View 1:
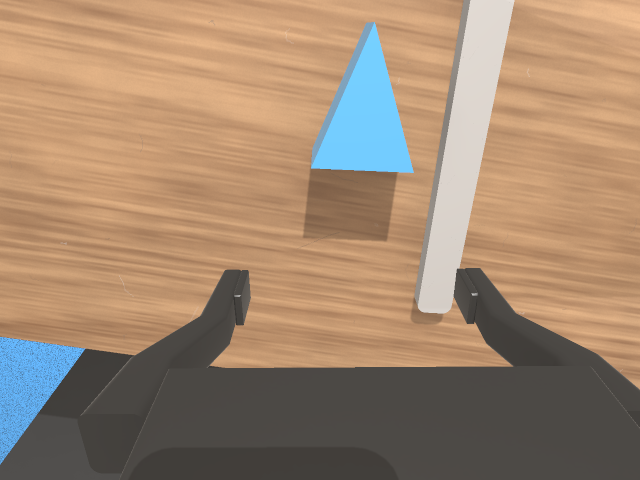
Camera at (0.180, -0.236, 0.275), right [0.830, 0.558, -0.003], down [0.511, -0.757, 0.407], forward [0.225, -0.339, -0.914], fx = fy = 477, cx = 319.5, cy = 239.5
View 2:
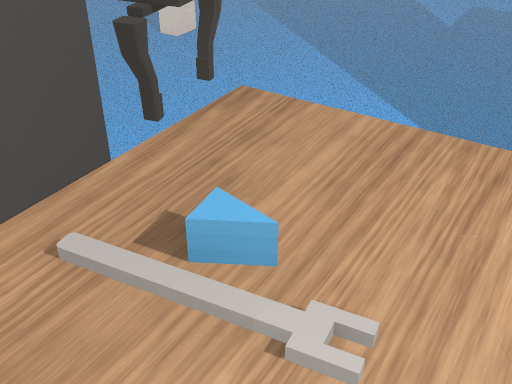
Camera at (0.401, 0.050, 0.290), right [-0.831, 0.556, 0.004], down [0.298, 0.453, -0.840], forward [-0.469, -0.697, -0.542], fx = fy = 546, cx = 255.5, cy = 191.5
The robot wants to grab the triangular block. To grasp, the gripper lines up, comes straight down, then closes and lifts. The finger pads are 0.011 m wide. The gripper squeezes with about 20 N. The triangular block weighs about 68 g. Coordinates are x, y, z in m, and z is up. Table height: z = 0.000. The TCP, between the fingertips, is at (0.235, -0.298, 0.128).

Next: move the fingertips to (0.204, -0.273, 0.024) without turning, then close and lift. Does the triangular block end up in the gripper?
No.

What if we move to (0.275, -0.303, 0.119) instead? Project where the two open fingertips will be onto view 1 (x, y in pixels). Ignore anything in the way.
(334, 331) and (518, 330)

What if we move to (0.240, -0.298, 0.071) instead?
(276, 229) and (431, 227)

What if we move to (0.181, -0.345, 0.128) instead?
(54, 307) and (253, 305)

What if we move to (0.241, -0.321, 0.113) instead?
(239, 316) and (418, 315)

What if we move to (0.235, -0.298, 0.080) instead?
(265, 231) and (427, 230)

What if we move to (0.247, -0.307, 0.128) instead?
(266, 318) and (464, 316)

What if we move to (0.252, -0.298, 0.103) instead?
(293, 274) and (471, 273)

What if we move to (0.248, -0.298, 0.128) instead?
(280, 301) and (482, 300)
